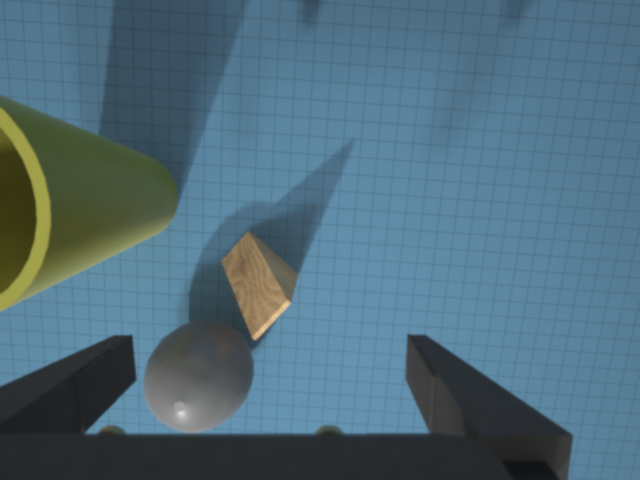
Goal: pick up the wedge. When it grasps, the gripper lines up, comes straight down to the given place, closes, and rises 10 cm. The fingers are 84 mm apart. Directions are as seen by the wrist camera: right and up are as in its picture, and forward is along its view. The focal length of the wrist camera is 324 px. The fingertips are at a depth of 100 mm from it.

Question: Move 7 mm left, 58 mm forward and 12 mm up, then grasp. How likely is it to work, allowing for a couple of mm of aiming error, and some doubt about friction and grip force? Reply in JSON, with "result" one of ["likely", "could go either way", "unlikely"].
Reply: {"result": "could go either way"}

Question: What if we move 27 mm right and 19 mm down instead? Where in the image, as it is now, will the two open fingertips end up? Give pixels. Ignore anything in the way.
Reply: (223, 417) and (494, 417)

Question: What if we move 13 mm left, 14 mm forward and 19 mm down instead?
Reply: (121, 398) and (359, 398)

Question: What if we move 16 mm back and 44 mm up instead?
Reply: (99, 210) and (422, 209)

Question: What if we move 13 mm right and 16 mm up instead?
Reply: (176, 304) and (447, 303)
